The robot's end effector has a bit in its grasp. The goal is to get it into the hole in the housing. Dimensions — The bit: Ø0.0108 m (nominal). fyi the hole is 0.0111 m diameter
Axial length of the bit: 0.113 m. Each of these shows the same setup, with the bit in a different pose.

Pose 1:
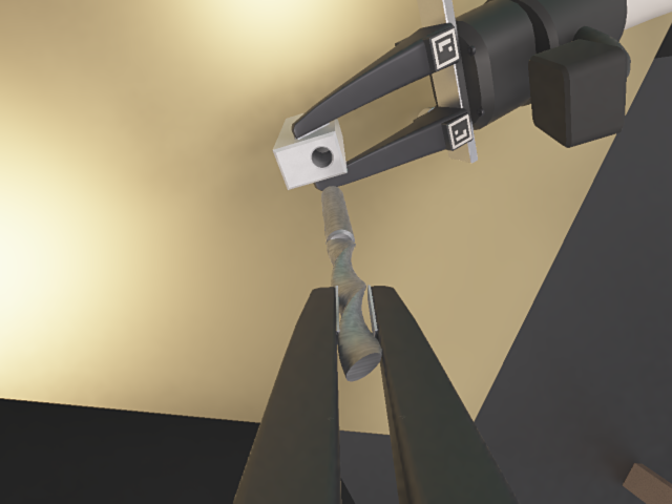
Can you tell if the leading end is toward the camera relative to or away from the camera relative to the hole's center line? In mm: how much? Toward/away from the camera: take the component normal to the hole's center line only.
away, 11.7 mm

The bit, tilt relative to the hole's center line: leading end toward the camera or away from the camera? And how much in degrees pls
away, 2°
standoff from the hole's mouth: 22.4 mm

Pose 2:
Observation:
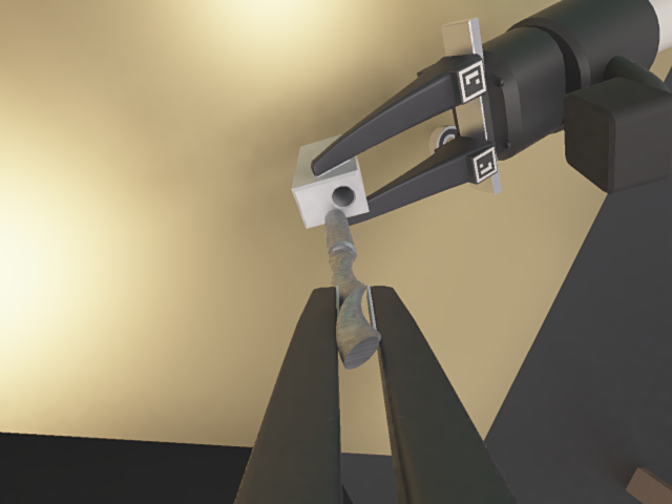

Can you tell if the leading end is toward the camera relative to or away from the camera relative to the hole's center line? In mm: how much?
away, 9.9 mm

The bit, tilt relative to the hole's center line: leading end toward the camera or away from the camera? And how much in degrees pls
away, 10°
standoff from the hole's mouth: 3.7 mm

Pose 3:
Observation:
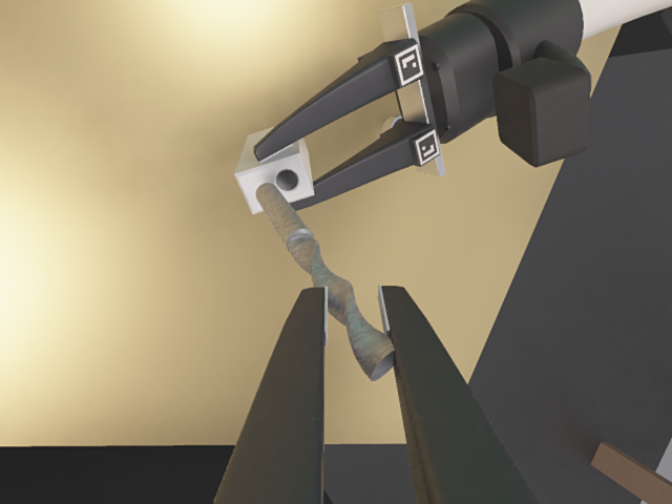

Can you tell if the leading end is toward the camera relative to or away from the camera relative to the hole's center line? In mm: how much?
away, 2.0 mm
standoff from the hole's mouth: 12.9 mm

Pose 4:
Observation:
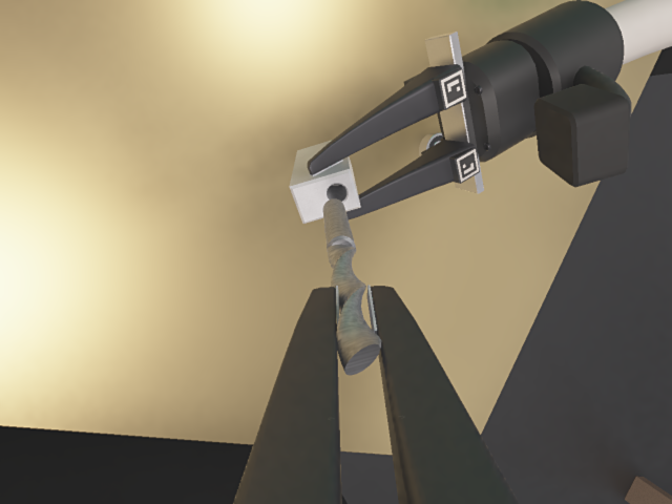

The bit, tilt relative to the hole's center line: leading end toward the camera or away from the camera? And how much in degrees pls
away, 5°
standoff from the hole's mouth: 20.1 mm

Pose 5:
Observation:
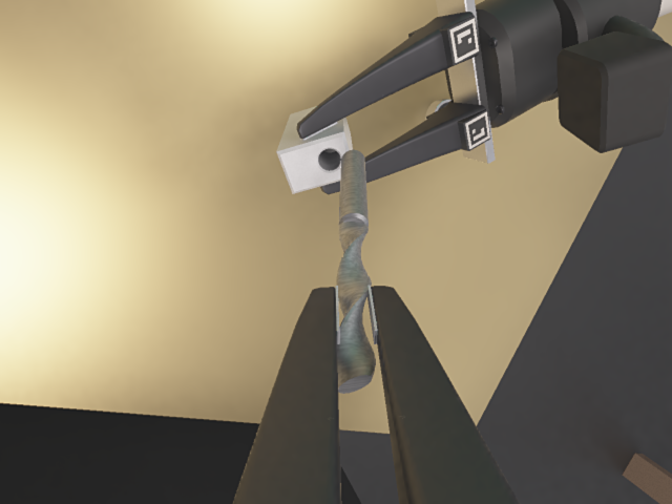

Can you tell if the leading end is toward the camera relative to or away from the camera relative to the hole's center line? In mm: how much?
toward, 2.5 mm

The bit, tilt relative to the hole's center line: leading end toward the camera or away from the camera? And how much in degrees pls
toward, 8°
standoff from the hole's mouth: 8.0 mm

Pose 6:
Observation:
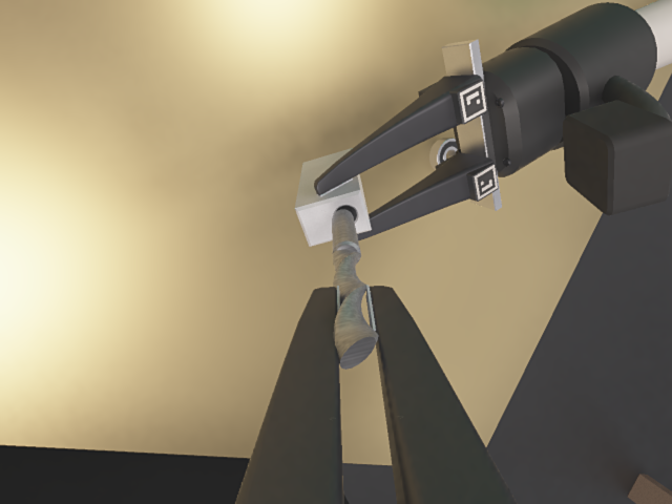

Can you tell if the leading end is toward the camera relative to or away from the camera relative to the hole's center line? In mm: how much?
away, 1.1 mm

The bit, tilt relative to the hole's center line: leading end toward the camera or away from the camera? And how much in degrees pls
away, 10°
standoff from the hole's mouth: 1.1 mm

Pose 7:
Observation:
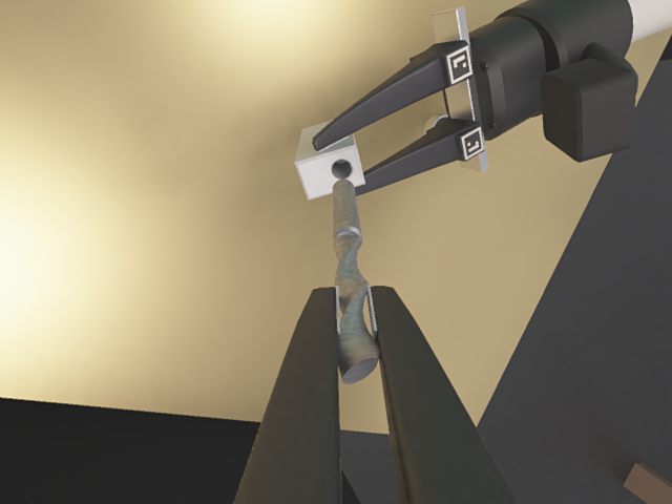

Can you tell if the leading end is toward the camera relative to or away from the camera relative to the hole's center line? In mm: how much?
0.0 mm

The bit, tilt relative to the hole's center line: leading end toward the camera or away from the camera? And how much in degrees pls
0°
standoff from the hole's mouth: 27.3 mm

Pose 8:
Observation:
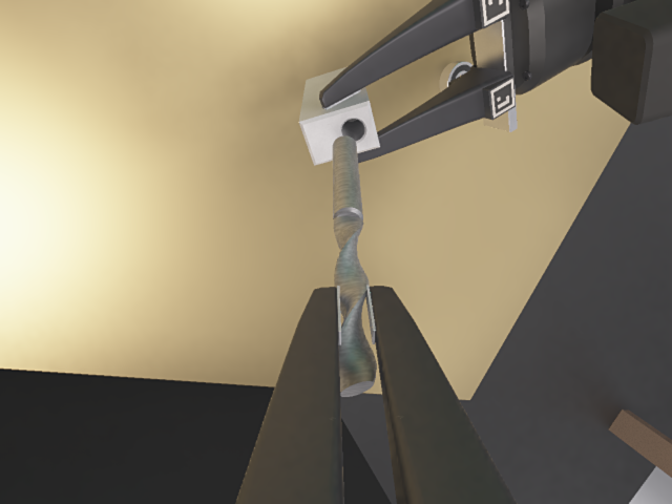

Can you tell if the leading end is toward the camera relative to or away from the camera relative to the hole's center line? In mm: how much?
away, 1.4 mm

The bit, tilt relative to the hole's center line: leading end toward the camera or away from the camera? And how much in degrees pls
toward, 8°
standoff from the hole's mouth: 12.3 mm
